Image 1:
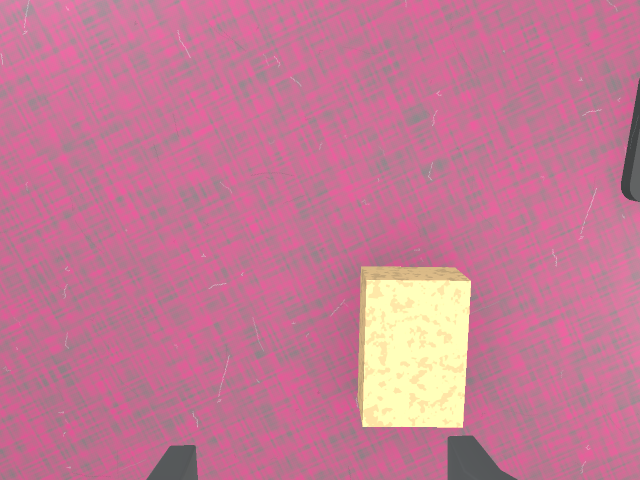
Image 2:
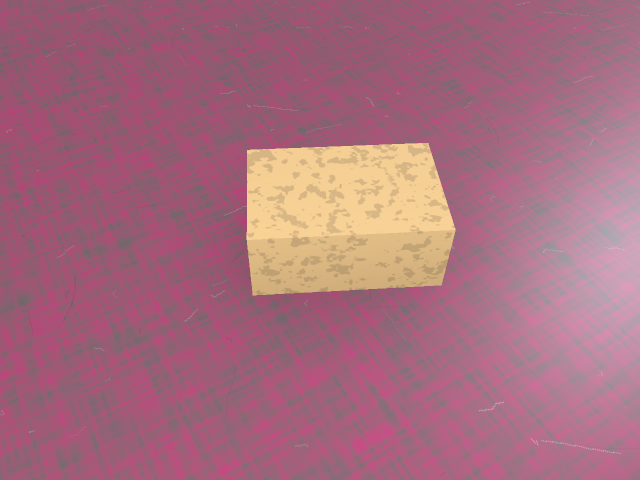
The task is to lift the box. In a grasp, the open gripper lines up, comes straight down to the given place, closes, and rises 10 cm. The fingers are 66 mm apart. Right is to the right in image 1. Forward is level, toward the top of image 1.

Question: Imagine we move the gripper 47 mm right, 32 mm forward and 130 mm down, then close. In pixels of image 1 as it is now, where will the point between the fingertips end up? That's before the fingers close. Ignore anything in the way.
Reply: (415, 262)

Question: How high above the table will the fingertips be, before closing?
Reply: 10 mm

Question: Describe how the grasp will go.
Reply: It's held firmly, and lifts cleanly.

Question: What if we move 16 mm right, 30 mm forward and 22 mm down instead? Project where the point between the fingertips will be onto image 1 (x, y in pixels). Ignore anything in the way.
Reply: (375, 338)

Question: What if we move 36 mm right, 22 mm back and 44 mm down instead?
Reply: (423, 463)
